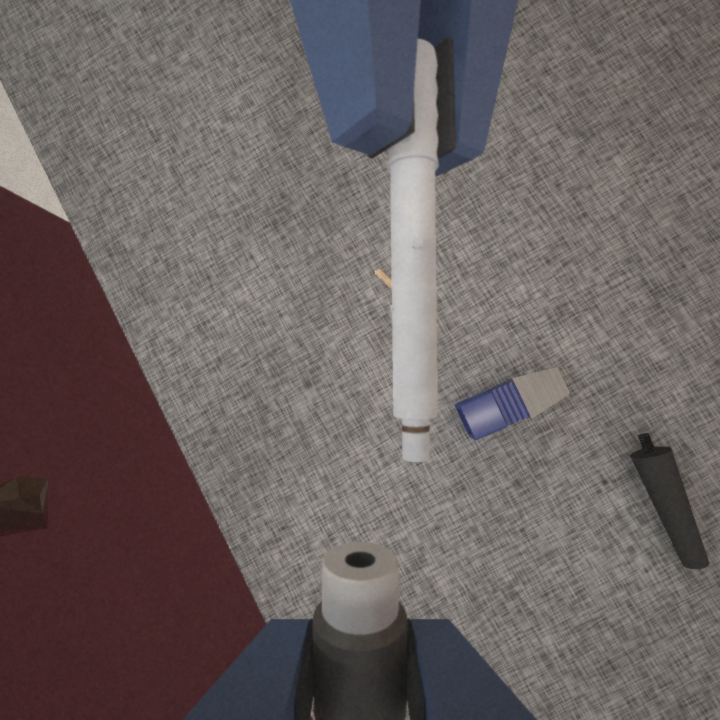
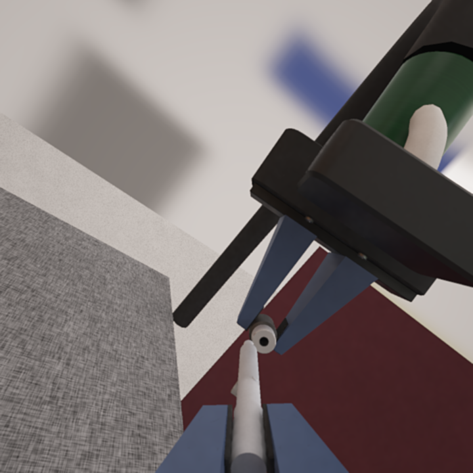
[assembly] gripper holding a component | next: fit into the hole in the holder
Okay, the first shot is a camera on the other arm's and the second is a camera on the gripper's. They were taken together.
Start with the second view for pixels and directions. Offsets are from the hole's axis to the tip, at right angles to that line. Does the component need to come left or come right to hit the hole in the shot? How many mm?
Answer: Right, 8 mm
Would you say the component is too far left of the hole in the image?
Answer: Yes
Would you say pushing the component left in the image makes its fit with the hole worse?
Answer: Yes
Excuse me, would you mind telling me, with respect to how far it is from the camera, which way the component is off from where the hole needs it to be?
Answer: Too near the camera
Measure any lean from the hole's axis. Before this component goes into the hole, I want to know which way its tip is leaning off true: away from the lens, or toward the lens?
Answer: Toward the lens
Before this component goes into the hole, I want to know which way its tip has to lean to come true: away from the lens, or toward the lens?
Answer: Away from the lens
